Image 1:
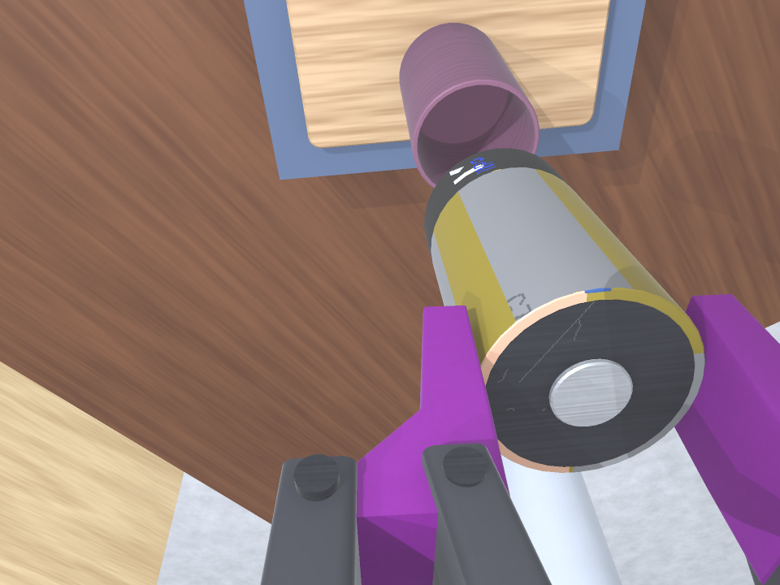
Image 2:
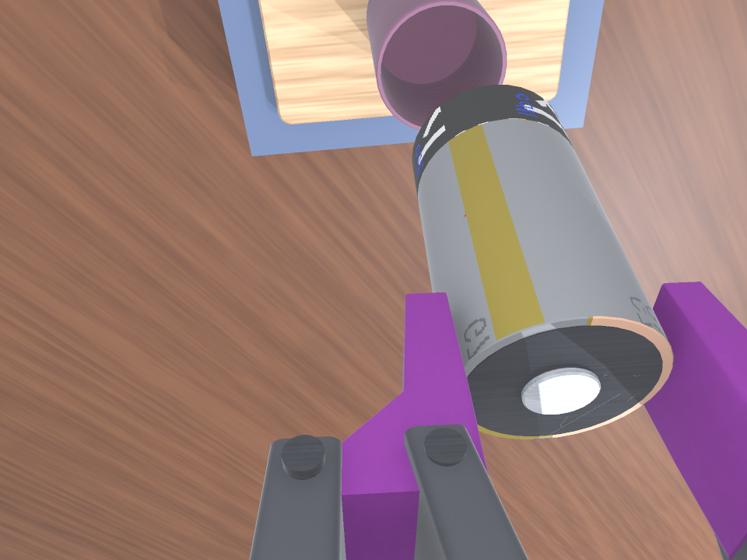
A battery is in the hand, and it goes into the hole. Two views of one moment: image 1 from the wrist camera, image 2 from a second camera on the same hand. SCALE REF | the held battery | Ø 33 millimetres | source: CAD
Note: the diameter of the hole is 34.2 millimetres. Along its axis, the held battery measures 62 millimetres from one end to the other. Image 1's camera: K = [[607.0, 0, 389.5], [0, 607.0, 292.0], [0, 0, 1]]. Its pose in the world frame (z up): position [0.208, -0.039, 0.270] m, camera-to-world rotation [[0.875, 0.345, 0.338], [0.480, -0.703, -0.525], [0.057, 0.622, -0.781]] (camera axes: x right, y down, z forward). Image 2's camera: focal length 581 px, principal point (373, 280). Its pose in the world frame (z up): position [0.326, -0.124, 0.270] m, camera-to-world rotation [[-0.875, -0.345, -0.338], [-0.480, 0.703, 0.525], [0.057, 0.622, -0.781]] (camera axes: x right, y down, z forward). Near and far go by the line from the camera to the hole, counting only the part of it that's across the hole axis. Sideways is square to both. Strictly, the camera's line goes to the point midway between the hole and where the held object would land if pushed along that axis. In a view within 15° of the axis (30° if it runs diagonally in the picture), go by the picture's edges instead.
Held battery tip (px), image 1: (496, 218)
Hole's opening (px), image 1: (476, 143)
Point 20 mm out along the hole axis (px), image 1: (488, 176)
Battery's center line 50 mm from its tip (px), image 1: (564, 345)
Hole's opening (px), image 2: (441, 71)
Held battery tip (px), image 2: (485, 152)
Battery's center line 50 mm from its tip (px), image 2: (541, 330)
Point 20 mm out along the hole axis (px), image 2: (453, 98)
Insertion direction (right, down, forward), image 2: [-0.06, -0.62, 0.78]
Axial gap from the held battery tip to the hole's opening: 45.2 mm
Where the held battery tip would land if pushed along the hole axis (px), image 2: (452, 80)
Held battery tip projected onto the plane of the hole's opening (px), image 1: (465, 135)
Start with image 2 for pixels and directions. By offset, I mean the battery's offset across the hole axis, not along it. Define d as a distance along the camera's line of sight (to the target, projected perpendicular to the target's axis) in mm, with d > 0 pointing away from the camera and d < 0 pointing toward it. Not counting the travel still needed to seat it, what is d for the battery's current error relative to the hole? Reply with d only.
3.9
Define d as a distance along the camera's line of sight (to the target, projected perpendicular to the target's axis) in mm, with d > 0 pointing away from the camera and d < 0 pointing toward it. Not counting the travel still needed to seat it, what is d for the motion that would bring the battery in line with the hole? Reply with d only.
-3.9
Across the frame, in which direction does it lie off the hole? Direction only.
right
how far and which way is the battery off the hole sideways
1.7 mm right
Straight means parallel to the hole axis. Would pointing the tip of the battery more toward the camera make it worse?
Yes
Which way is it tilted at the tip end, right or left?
right
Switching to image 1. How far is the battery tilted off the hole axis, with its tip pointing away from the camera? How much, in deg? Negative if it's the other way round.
8
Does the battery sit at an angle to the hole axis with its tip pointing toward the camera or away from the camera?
Away
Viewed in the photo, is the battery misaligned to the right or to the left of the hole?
Left
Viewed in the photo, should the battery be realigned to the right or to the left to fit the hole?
Right
